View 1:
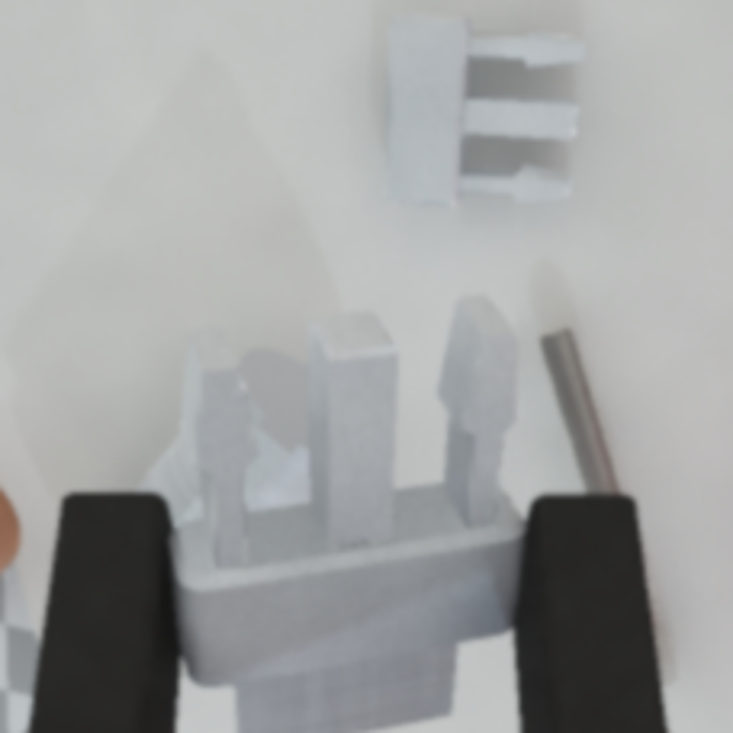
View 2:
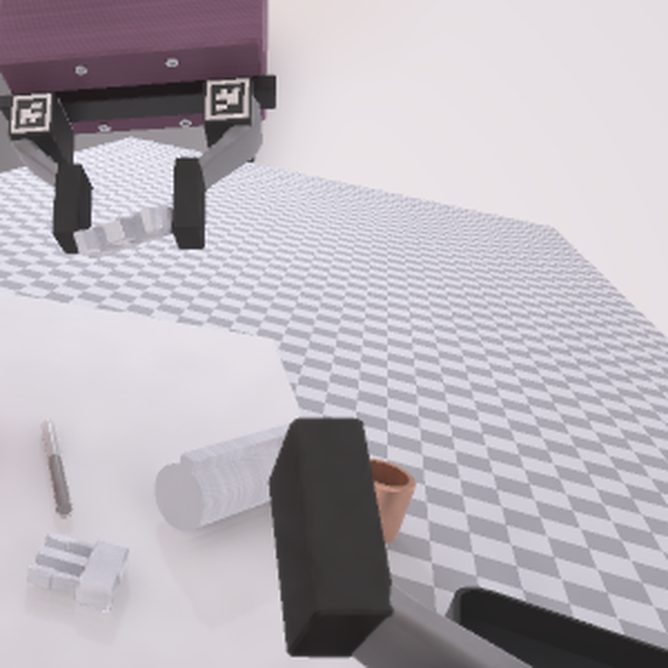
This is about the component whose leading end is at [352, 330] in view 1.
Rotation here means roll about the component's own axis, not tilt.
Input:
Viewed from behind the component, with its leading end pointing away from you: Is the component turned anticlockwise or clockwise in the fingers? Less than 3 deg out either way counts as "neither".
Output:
Clockwise
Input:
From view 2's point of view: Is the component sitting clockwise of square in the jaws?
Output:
No
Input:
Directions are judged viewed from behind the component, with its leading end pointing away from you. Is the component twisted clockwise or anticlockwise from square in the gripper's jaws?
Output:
Clockwise
